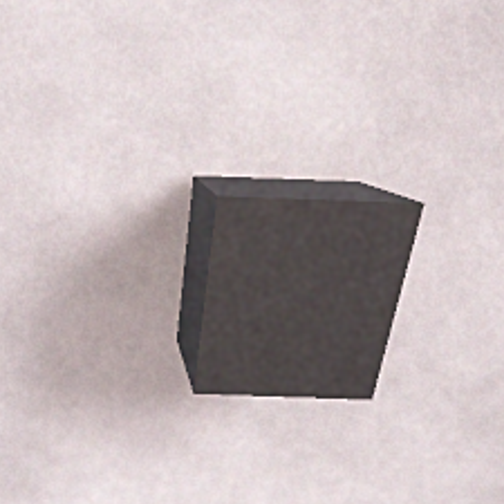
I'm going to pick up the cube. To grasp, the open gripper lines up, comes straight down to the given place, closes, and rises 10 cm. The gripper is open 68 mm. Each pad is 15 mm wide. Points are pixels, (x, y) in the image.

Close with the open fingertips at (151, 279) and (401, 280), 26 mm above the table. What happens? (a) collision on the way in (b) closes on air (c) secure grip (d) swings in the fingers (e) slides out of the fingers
c
